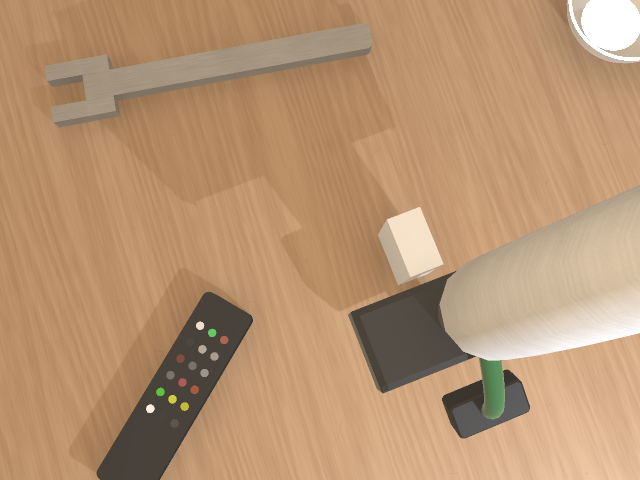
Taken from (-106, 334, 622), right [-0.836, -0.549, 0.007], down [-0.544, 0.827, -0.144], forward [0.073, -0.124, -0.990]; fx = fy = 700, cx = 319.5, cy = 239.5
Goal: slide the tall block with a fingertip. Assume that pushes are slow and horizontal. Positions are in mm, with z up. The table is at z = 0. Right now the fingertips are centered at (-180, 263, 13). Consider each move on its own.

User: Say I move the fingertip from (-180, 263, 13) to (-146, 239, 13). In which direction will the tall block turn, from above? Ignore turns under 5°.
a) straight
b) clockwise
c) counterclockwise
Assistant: a

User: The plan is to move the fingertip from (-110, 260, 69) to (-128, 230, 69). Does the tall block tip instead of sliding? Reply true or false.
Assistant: true

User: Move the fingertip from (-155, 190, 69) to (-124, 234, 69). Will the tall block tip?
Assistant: Yes.
